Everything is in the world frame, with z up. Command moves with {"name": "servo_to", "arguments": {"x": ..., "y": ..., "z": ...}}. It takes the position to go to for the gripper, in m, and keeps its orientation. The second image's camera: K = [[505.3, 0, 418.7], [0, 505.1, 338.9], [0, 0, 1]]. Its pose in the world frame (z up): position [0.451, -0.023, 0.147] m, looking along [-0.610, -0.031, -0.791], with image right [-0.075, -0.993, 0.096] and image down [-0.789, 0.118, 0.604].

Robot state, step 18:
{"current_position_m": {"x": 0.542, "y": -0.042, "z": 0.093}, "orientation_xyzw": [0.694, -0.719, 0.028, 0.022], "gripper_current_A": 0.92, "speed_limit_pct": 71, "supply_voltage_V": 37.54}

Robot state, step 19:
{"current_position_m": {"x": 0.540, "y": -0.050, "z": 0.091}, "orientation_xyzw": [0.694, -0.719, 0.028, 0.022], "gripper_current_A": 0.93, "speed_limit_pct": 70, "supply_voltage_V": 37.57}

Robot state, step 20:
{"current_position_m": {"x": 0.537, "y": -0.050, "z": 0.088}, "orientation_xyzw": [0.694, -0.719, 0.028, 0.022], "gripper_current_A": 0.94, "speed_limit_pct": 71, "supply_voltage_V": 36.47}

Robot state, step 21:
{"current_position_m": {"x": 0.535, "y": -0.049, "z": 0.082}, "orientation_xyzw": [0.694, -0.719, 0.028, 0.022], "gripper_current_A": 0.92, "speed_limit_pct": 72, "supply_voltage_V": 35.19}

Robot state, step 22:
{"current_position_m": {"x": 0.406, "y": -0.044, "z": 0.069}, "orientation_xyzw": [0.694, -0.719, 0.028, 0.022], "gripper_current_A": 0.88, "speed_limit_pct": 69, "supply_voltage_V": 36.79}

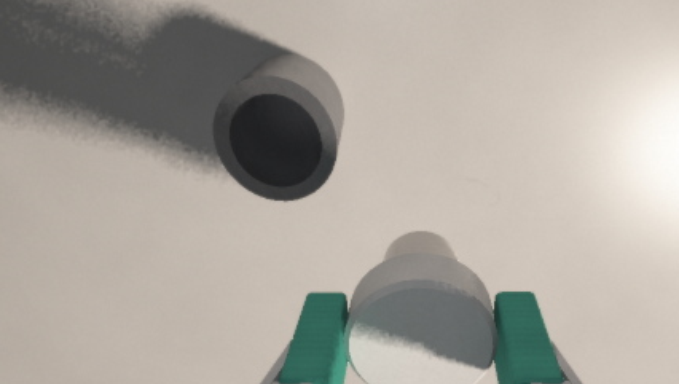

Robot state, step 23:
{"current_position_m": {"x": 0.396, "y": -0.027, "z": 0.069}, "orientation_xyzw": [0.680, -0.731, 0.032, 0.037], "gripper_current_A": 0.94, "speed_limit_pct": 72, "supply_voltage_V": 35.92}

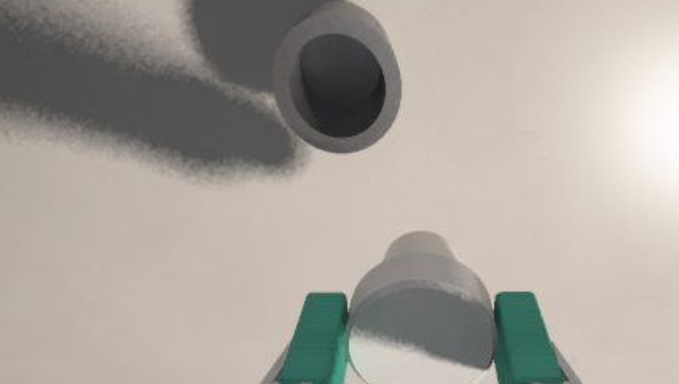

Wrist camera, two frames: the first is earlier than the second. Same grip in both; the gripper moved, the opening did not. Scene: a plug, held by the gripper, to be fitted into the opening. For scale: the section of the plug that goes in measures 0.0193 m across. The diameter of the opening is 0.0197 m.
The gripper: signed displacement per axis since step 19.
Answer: {"x": -0.144, "y": 0.023, "z": -0.022}

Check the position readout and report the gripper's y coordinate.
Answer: -0.027 m
